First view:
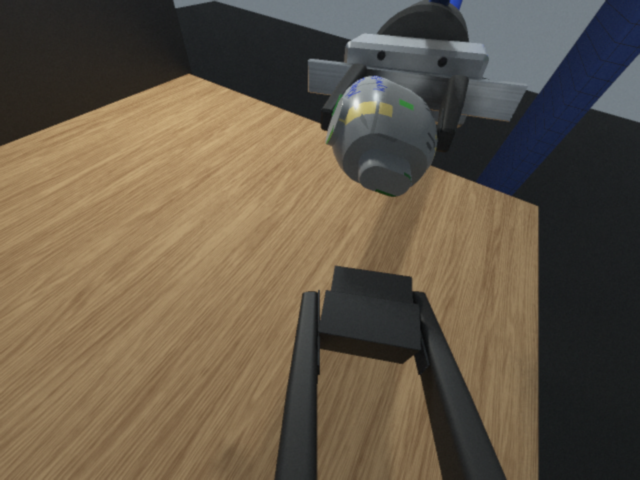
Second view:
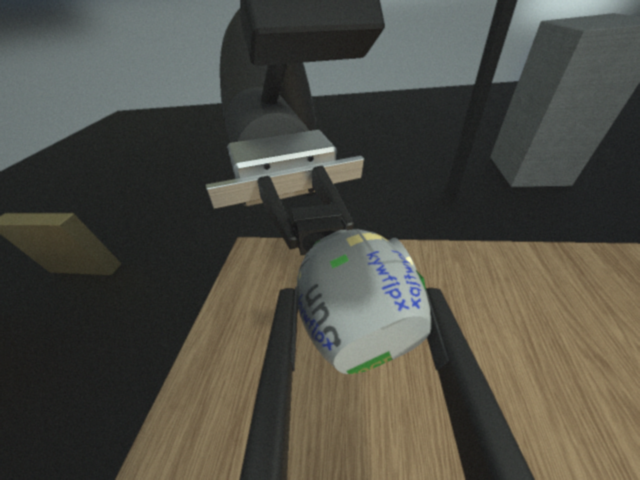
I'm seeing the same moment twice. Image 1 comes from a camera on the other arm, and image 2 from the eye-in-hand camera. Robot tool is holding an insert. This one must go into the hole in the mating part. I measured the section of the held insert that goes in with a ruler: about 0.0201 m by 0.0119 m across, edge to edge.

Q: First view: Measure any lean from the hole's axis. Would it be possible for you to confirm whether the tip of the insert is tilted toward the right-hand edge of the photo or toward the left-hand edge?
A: It is tilted toward the right-hand edge.
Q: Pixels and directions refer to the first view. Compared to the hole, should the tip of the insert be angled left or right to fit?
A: Left.
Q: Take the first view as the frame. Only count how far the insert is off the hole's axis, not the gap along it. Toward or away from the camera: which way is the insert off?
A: Toward the camera
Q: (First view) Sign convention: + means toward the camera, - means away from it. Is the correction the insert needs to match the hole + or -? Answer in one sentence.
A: The correction is -.
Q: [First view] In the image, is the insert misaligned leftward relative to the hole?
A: No
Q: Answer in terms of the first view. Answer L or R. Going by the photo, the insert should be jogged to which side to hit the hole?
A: L
